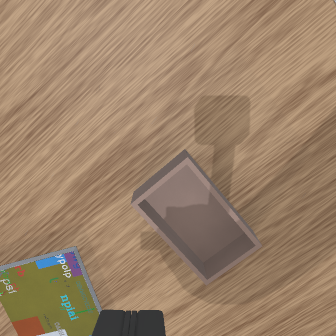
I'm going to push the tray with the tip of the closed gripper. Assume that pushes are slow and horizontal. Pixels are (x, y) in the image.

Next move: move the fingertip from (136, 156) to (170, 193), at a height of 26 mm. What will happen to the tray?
It slides along with almost no turn.
